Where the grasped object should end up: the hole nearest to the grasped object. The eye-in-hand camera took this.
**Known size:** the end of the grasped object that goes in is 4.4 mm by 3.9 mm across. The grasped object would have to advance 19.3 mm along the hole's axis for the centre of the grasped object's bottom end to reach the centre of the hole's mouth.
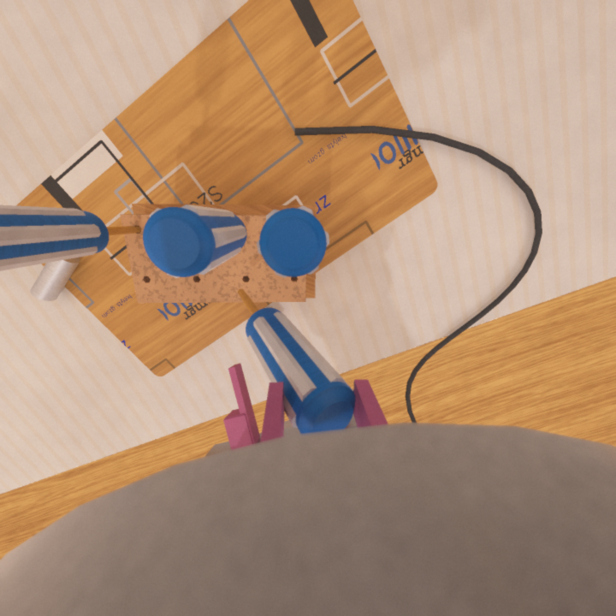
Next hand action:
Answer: Swing the grasped object's tail end 24° to the left and 7° toward the top of the picture, pivoting on its tip. Move the grasped object 3.6 mm toward the top of the picture. Then push it straight in.
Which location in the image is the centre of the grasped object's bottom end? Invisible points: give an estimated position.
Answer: (240, 291)
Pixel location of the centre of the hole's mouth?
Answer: (245, 279)
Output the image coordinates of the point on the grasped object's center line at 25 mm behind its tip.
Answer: (252, 307)
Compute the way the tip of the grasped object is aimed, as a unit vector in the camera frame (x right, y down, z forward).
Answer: [-0.45, -0.39, 0.81]
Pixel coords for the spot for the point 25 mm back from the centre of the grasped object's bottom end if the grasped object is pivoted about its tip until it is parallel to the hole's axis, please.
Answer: (231, 303)
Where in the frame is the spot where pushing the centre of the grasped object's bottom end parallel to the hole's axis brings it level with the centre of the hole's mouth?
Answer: (246, 284)
